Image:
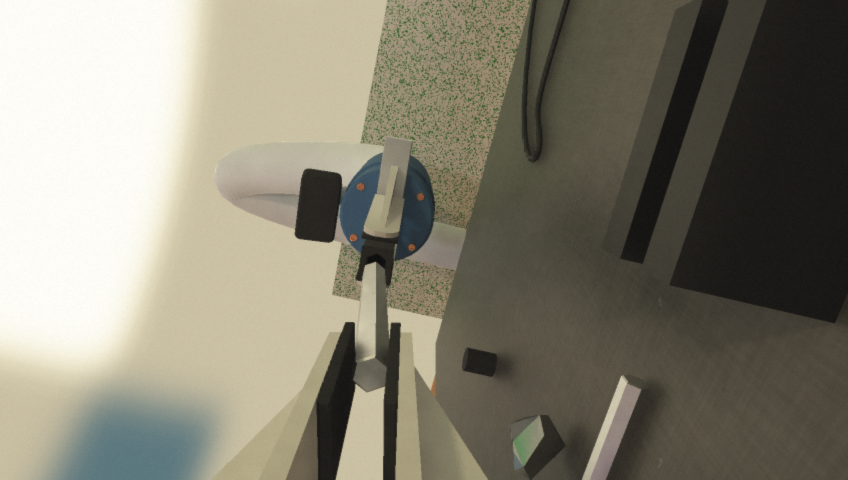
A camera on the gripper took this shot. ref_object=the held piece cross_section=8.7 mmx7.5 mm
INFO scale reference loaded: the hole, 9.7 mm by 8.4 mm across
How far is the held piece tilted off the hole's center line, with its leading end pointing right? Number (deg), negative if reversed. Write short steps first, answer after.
Leading end at (373, 272)
50 mm back along its center line: (372, 319)
If it were straight, that would be at (361, 318)
The difference has a component of 11.1 px right
At about 3.68 px/mm, that's 11.1 / 3.68 = 3.0 mm
Its tail end leans asin(3.0 / 50) = 3° that way, so its leading end points left
So: -3
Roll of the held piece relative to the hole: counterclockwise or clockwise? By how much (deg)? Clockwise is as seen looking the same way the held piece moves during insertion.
4° clockwise
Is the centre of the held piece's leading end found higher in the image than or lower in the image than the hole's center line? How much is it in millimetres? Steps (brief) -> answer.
Leading end at (373, 272), hole at (375, 264)
Gap along the axis ≈ 28.6 mm
Pushed straight in, it lands at (378, 256)
Its miss has a component of 8.4 px toward the top of the picture
Scale that way ≈ 2.24 px/mm
Offset = 8.4 / 2.24 = 3.8 mm
So: 3.8 mm higher
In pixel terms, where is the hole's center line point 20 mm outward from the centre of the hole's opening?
(372, 276)
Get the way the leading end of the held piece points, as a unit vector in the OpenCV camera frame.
[-0.10, -0.19, 0.98]
